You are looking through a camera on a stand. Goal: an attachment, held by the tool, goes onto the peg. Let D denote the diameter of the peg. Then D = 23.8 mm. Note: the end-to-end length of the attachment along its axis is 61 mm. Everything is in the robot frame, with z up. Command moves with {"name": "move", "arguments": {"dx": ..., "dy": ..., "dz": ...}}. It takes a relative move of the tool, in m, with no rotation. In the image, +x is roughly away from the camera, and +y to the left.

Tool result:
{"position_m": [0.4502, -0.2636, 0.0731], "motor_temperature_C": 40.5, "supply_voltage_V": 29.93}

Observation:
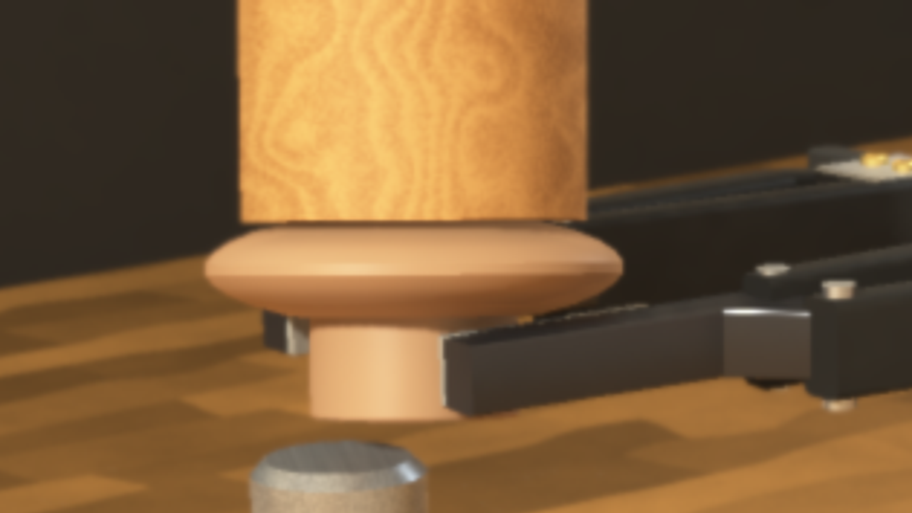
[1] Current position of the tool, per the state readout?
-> [0.4502, -0.2636, 0.0731]
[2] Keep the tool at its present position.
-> {"name": "move", "arguments": {"dx": 0.0000, "dy": 0.0000, "dz": 0.0000}}
